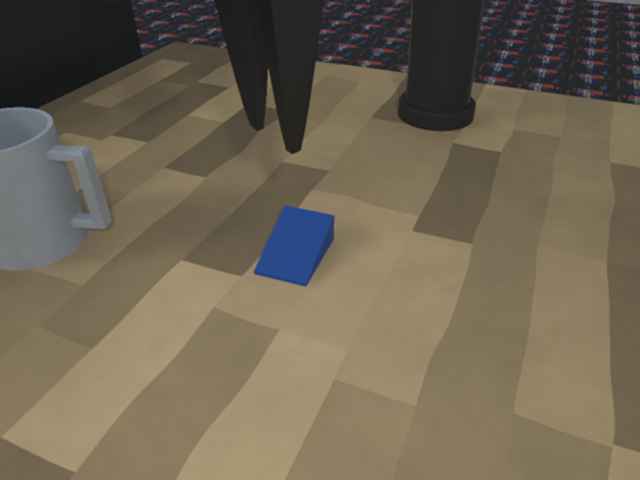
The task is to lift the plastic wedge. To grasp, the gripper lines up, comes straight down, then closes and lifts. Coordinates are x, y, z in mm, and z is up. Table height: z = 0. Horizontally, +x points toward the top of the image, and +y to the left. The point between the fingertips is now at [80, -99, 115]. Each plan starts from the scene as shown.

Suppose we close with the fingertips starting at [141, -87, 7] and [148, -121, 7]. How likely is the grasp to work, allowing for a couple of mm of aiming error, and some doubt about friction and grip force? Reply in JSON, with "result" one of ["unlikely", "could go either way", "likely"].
{"result": "unlikely"}

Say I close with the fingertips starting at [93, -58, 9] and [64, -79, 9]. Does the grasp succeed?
No.

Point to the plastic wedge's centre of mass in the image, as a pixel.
[299, 241]
